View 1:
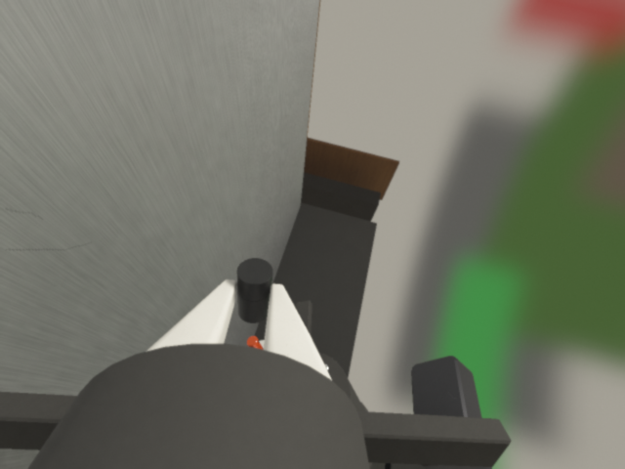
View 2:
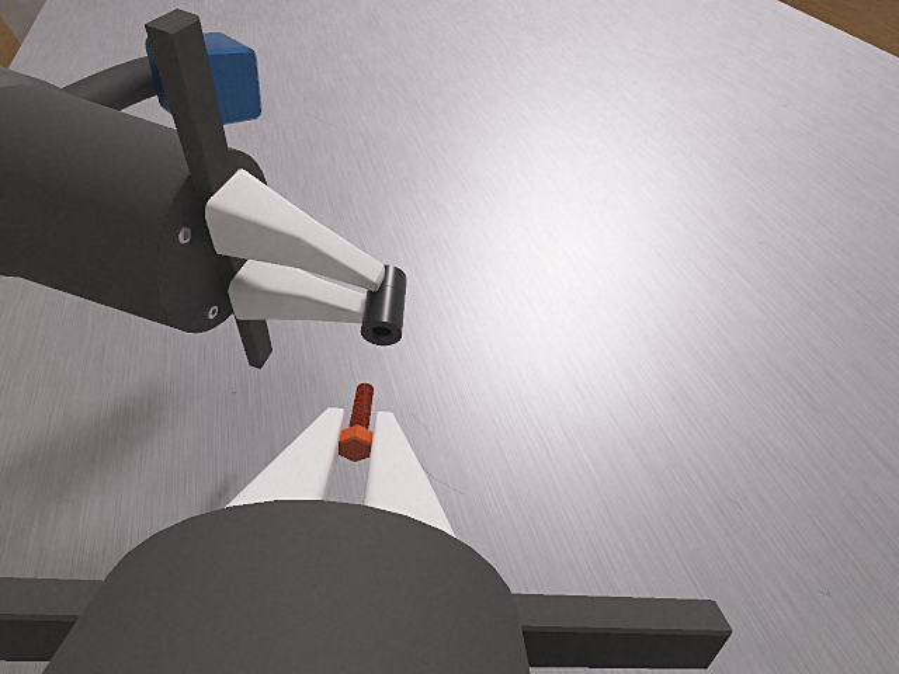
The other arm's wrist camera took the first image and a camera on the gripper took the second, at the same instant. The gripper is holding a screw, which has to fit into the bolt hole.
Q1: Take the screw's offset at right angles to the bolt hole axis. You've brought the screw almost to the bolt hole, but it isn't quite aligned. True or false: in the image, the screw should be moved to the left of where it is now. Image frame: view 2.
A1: False

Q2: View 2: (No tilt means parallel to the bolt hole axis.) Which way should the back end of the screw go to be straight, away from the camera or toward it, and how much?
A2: Away from the camera, 21 degrees.

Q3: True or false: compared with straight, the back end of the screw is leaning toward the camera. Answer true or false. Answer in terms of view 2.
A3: true
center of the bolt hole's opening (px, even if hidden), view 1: (253, 309)
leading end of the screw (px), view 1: (251, 340)
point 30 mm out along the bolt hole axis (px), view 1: (252, 346)
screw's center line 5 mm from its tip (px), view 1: (255, 346)
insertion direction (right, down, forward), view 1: [0.14, -0.74, -0.66]
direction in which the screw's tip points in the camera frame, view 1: [-0.22, -0.74, -0.64]
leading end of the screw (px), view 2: (365, 389)
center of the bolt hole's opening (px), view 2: (381, 333)
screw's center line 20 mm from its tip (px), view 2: (356, 441)
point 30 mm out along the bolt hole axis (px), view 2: (370, 422)
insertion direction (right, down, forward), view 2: [0.01, -0.80, 0.60]
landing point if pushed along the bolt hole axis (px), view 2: (373, 333)
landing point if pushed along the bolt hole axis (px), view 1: (252, 315)

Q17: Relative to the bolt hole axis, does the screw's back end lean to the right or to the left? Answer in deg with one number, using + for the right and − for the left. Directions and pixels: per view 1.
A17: 21

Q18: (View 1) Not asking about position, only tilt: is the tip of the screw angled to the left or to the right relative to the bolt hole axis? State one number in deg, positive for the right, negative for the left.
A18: -21
